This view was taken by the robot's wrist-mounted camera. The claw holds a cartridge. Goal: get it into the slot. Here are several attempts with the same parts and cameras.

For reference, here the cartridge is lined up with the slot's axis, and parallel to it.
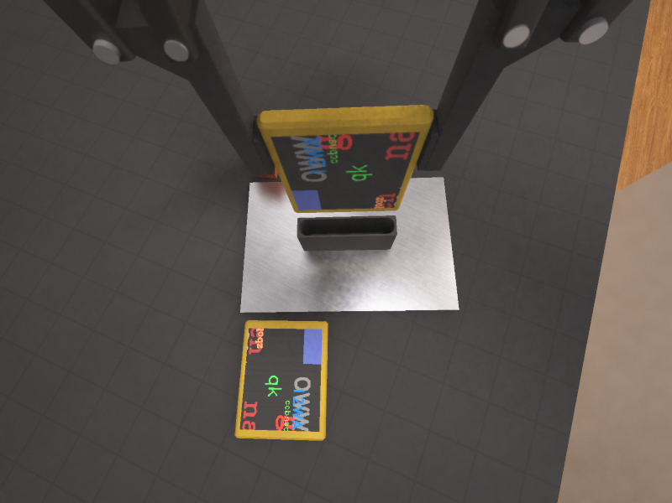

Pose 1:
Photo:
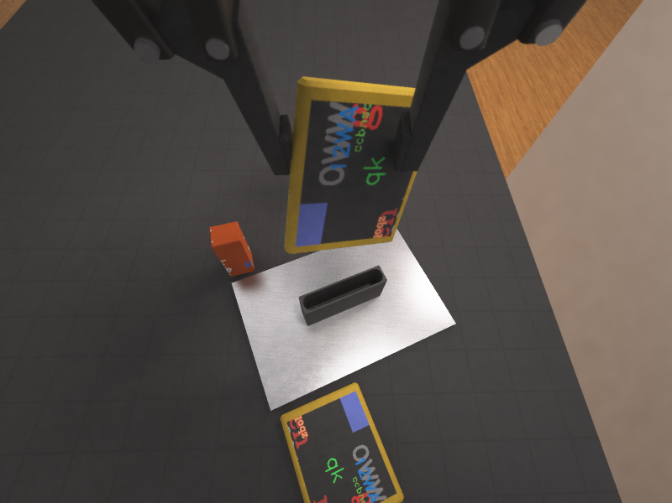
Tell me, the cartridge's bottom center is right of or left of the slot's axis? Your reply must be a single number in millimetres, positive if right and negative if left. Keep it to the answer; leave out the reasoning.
-5
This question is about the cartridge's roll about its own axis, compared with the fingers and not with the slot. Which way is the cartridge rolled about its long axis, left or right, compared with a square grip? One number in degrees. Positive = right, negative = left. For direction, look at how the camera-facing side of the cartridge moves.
22
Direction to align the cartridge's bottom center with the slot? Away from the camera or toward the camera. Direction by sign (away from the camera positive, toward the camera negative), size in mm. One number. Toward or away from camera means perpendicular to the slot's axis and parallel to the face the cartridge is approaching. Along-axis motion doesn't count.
5
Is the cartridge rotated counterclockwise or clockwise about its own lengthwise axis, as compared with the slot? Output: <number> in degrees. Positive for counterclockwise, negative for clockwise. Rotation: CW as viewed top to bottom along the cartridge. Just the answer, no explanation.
-5

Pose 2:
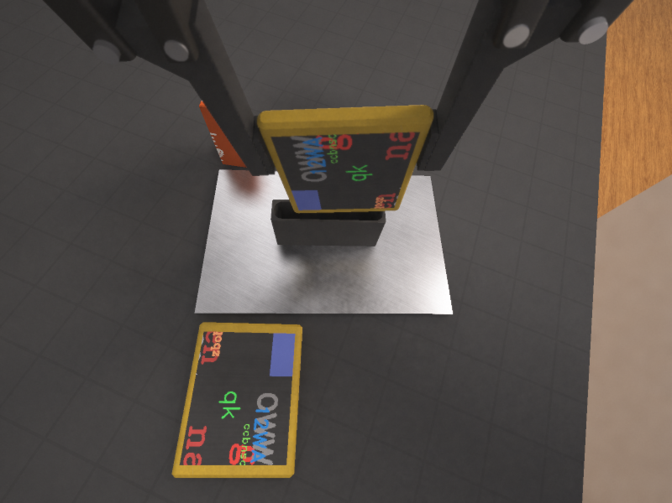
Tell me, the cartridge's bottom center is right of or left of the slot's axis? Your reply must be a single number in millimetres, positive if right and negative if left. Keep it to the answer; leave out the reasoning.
9
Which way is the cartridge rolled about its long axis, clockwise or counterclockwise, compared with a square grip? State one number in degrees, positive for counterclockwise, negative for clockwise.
0
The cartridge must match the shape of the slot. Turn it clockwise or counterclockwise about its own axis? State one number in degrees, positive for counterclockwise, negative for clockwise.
0

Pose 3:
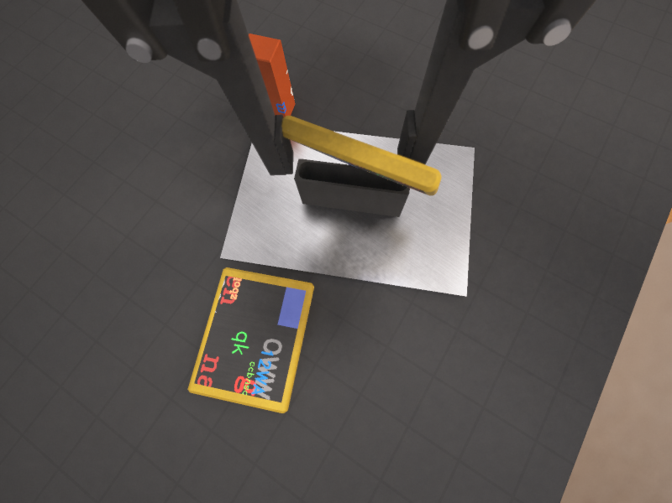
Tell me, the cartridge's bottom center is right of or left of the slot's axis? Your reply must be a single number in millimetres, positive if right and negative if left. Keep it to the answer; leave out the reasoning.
17
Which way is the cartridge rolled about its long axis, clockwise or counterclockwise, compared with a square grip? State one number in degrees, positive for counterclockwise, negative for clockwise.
-23
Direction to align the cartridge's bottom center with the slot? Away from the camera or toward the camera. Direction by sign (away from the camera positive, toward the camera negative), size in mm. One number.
-3
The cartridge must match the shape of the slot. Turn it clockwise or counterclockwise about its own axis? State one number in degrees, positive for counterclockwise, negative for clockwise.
17

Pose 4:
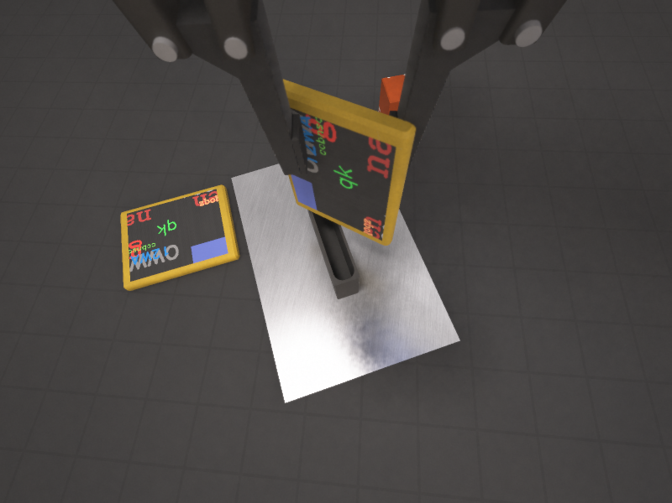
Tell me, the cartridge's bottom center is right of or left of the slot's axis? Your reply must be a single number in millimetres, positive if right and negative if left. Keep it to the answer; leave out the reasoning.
8
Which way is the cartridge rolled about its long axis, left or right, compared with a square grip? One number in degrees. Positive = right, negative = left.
-31
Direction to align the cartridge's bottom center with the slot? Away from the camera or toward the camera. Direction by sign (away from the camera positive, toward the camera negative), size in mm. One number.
-2
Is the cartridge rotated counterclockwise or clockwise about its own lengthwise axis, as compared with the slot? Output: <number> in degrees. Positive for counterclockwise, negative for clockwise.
41

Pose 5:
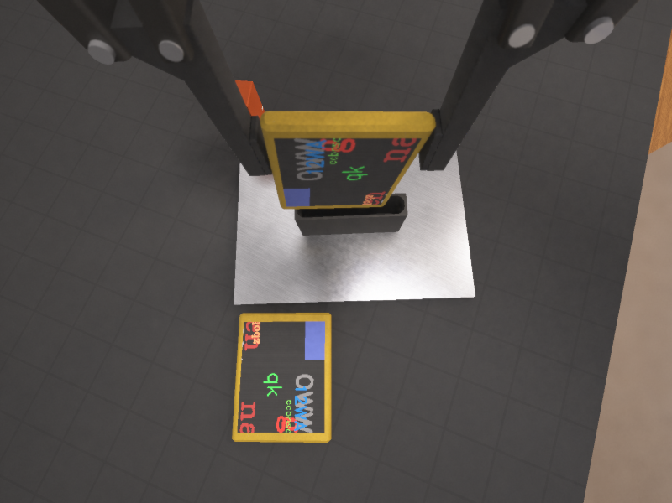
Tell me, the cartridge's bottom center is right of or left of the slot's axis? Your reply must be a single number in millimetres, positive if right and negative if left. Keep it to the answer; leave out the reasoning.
-9
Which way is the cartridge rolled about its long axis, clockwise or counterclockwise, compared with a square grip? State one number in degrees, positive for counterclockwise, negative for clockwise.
3
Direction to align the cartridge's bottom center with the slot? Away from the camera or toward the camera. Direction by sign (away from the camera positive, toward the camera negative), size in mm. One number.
0
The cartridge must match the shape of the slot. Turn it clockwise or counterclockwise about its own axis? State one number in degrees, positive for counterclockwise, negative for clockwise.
-2

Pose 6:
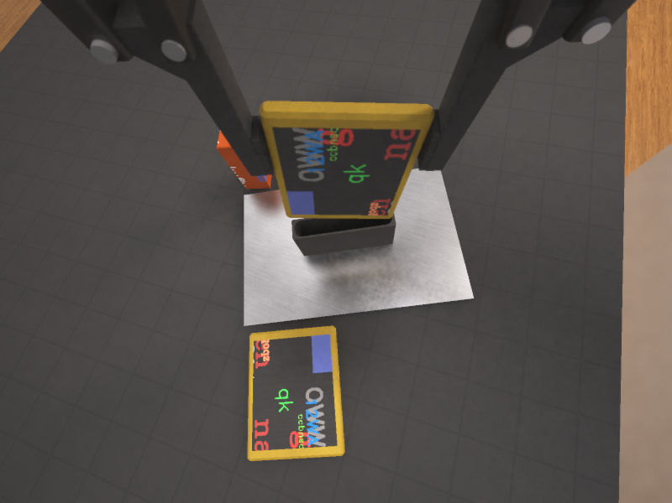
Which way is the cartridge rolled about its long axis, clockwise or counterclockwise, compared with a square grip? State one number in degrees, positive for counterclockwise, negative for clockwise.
0
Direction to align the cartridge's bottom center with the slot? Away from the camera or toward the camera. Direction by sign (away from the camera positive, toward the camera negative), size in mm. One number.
5
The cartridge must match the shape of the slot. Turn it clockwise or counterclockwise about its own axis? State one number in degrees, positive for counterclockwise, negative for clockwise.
6
